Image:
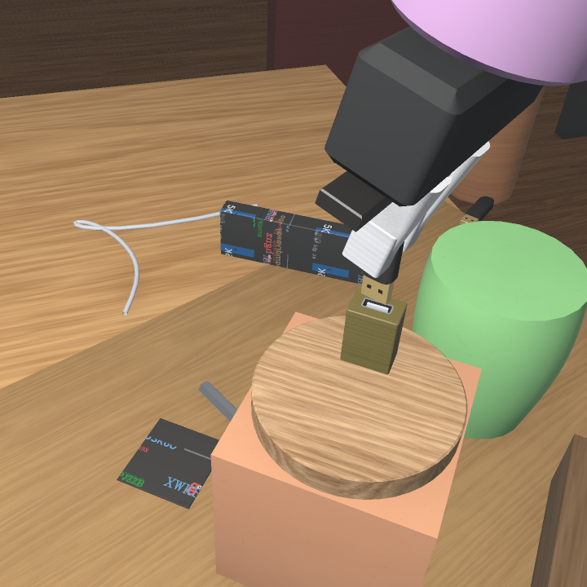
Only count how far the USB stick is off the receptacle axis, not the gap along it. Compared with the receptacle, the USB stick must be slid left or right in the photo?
Right
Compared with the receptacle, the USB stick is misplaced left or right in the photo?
Left
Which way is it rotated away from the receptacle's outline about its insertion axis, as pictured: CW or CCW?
CW
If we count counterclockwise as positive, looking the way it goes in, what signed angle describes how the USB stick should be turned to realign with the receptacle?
14°
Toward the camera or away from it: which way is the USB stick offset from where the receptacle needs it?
Toward
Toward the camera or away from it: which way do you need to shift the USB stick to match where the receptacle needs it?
Away
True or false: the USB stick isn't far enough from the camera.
True
